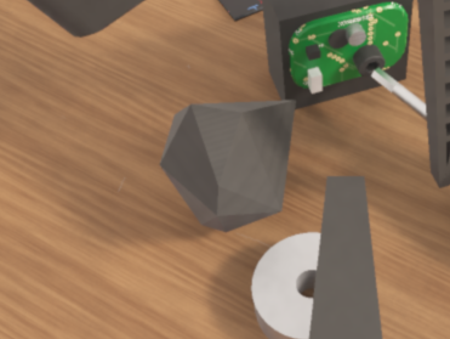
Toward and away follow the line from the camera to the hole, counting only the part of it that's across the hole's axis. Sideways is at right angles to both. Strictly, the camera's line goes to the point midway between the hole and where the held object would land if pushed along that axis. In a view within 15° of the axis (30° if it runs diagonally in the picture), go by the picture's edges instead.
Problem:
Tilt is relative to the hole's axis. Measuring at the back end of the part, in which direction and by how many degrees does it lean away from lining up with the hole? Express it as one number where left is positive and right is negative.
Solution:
-20°

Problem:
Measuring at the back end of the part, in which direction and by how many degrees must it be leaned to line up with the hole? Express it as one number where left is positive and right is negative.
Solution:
+20°
